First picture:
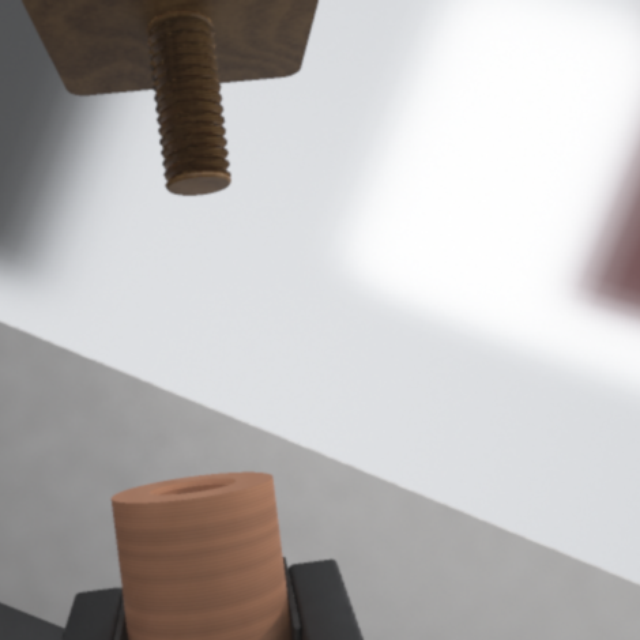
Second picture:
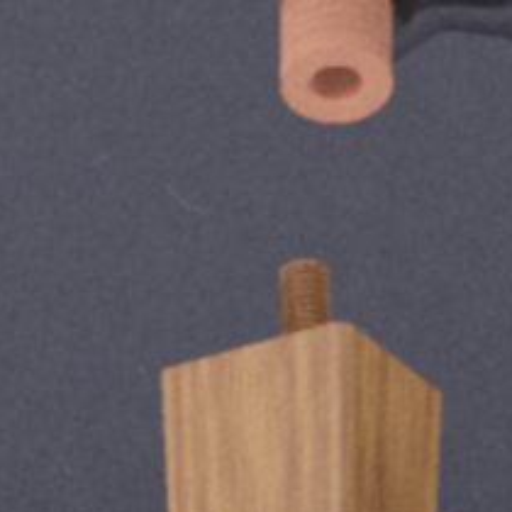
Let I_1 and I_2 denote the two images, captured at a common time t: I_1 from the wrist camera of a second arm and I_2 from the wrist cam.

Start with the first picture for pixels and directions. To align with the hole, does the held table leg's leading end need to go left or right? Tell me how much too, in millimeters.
5 mm left
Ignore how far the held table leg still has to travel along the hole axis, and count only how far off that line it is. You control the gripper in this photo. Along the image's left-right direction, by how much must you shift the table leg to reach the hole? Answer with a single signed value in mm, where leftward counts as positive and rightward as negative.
+5 mm
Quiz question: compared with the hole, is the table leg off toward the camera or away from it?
Away from it
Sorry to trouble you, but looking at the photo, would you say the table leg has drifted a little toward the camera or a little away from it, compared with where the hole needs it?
away
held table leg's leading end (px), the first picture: (199, 186)
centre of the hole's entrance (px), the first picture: (193, 486)
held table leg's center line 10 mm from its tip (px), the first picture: (188, 100)
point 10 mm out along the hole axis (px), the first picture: (182, 397)
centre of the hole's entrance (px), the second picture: (336, 86)
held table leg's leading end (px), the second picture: (305, 271)
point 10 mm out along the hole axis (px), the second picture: (336, 141)
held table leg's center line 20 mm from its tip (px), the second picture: (305, 394)
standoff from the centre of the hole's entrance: 34 mm
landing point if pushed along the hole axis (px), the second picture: (305, 76)
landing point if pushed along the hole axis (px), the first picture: (234, 477)
